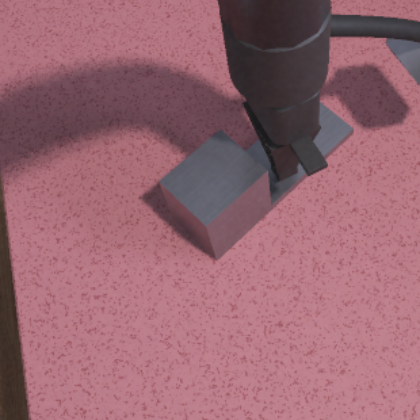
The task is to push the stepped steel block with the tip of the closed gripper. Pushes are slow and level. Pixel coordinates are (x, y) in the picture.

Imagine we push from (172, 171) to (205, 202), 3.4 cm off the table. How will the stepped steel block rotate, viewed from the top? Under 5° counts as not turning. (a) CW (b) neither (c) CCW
c
